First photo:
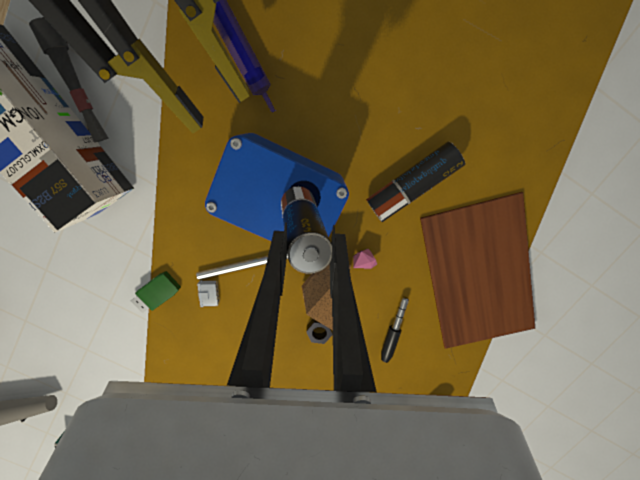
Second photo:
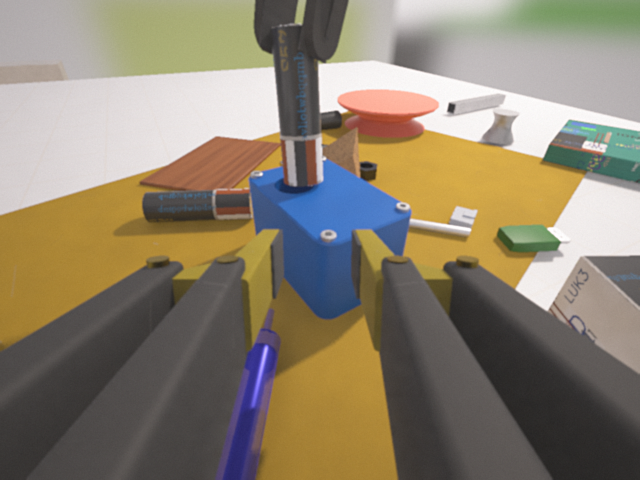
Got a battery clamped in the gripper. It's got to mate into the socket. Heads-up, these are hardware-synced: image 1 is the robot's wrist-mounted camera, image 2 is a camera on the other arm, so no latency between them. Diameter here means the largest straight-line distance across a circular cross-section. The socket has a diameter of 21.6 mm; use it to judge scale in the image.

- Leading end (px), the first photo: (297, 202)
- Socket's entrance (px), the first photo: (303, 197)
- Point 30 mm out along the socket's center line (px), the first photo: (302, 208)
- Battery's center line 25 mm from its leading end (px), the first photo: (301, 217)
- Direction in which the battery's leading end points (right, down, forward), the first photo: [-0.12, -0.43, 0.90]
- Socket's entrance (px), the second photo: (294, 184)
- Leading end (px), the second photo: (303, 181)
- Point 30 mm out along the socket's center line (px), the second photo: (292, 128)
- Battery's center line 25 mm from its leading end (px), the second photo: (300, 132)
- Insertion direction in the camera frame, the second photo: [-0.01, 0.81, 0.59]
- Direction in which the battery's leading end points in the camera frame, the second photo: [0.03, 0.90, 0.44]
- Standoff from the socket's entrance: 1.8 mm
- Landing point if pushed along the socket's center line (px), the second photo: (303, 184)
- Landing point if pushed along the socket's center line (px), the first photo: (297, 201)
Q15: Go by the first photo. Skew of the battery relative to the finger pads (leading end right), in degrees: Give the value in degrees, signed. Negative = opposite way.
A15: -8
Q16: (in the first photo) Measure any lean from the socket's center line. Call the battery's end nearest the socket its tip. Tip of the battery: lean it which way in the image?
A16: Right
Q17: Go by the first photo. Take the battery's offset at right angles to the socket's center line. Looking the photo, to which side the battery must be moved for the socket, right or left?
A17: Right
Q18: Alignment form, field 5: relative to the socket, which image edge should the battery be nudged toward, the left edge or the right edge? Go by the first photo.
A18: Right edge
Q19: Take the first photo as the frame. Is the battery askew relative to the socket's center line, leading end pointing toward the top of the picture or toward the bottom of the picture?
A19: Up
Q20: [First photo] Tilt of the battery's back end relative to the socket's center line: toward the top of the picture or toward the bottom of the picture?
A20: Down
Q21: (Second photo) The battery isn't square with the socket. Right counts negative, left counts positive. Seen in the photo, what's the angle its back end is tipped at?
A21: 2°
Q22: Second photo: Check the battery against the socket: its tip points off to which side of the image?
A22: Right
